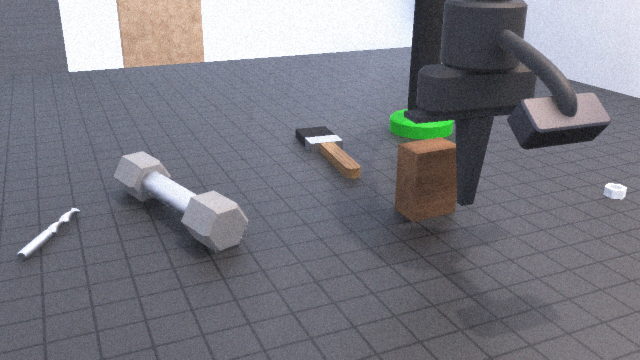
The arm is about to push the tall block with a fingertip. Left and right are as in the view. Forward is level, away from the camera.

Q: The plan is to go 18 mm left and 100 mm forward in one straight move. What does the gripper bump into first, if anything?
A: The tall block
